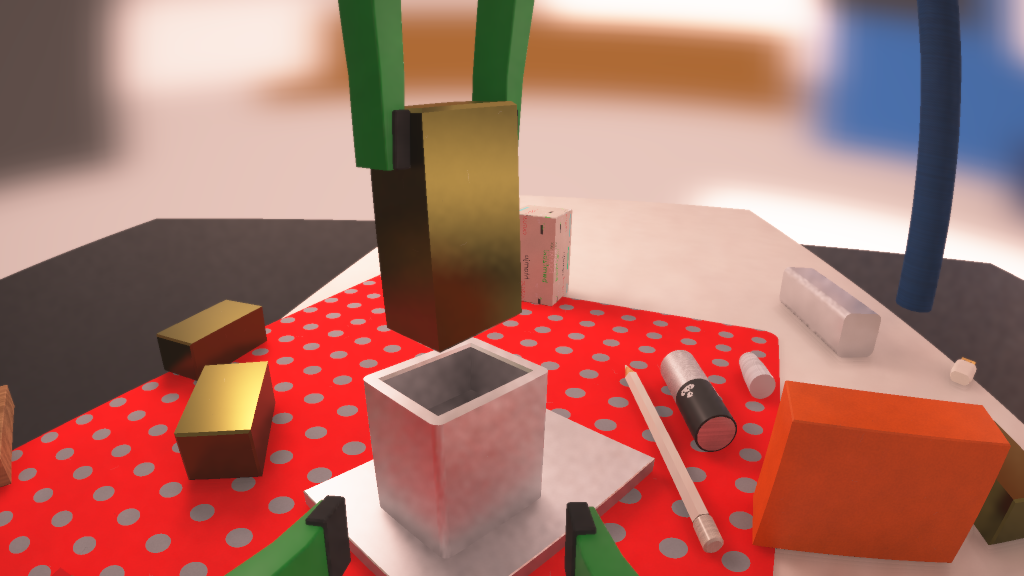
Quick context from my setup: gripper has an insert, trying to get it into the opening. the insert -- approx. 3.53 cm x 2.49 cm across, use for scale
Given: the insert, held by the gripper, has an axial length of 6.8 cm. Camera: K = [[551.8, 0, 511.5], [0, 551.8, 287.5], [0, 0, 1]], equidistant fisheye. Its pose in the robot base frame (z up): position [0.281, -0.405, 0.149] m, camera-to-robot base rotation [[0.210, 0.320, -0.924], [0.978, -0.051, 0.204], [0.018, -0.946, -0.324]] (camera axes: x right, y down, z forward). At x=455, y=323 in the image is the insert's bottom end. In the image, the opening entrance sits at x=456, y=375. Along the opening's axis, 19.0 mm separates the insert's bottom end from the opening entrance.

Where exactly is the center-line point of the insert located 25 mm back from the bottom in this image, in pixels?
x=450, y=247
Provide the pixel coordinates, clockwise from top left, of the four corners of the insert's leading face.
x=392, y=330, x=468, y=299, x=516, y=315, x=440, y=352
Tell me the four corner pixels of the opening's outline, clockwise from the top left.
x=382, y=378, x=470, y=344, x=529, y=370, x=438, y=413
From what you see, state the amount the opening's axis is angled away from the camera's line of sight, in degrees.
62.1
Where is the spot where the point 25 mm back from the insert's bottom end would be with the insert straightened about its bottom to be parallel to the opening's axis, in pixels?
x=454, y=246
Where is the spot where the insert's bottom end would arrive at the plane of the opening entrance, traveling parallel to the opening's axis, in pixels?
x=456, y=376
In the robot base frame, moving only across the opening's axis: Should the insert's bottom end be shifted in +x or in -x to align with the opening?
-x
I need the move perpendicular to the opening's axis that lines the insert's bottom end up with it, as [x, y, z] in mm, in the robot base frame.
[-1.1, 0.0, 0.0]
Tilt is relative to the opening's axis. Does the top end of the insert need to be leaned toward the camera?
No
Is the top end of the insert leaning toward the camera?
Yes
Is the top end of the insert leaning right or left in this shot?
Left.
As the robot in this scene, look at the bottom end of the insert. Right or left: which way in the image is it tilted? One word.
right
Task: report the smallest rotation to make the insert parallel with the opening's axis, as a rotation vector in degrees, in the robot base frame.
[-3, -2, 0]
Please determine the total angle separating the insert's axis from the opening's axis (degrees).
3.4
